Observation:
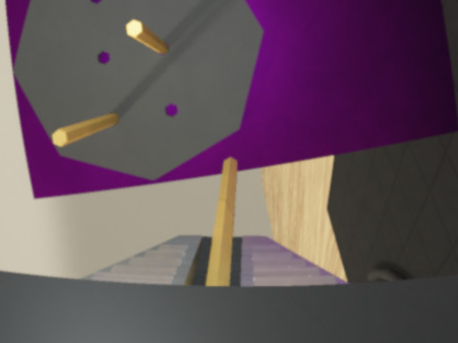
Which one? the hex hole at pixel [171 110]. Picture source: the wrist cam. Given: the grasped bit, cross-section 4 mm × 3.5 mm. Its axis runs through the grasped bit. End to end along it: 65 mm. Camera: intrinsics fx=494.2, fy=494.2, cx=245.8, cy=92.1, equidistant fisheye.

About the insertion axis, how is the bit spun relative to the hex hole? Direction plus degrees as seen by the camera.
CW 8°
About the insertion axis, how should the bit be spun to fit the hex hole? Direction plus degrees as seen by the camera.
CCW 8°
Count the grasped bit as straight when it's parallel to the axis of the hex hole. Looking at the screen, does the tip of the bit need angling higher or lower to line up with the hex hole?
Lower
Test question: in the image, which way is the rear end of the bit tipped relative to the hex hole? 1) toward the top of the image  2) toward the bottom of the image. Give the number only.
2
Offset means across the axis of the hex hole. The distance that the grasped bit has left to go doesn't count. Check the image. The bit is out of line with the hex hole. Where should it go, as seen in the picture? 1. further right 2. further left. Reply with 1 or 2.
2
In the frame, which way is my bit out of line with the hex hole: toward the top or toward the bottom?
bottom
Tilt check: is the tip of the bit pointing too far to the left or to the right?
right
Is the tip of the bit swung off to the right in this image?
Yes.
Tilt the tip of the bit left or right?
Left
